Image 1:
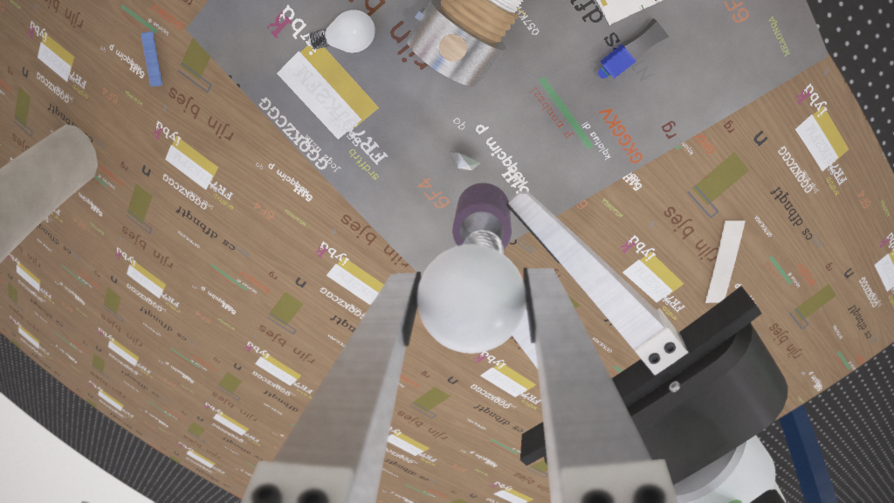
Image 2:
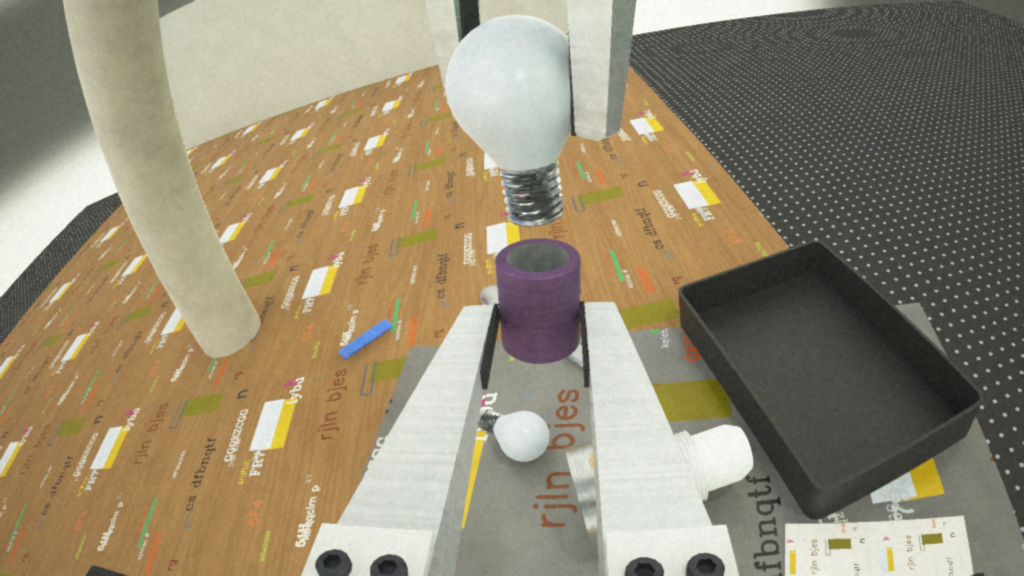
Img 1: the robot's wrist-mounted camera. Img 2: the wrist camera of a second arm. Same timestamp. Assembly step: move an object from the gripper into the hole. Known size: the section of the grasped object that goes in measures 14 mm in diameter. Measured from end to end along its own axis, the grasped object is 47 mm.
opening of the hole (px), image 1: (481, 232)
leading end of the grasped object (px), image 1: (483, 247)
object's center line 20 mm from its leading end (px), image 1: (476, 277)
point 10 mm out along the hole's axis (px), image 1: (481, 243)
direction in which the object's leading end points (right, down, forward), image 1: [0.15, -0.46, 0.88]
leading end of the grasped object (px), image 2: (535, 215)
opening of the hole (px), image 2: (537, 256)
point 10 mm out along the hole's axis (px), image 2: (536, 220)
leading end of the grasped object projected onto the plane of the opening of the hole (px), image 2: (537, 258)
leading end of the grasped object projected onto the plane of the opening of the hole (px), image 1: (484, 234)
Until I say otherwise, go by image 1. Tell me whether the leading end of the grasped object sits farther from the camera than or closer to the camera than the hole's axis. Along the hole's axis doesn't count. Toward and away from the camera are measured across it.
farther
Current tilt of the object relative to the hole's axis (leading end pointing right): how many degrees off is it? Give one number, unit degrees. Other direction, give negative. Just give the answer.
+5
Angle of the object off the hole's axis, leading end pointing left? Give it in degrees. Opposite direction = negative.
-5
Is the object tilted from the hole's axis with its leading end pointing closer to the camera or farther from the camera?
closer
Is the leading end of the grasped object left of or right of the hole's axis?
right
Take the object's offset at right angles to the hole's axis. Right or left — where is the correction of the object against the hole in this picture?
Left
